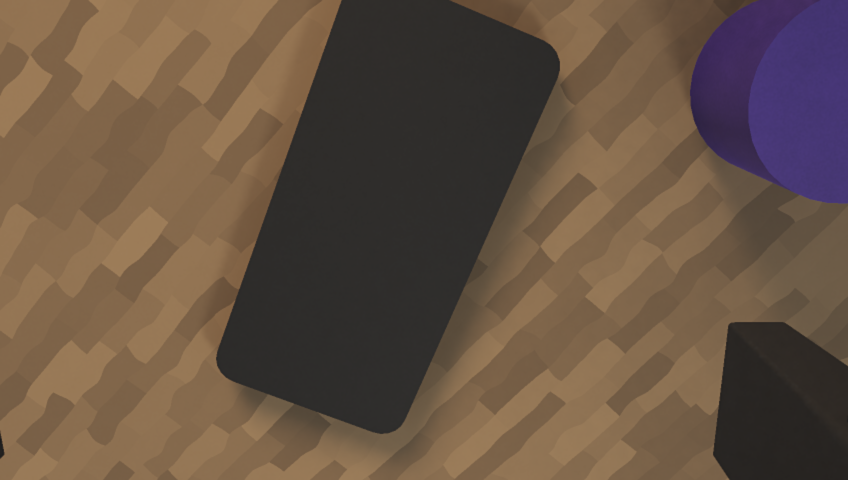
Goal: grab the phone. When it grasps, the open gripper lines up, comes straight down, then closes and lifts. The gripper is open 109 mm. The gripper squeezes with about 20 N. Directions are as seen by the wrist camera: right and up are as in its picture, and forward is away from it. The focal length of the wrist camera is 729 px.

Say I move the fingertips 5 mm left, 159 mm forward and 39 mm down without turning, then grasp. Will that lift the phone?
No.
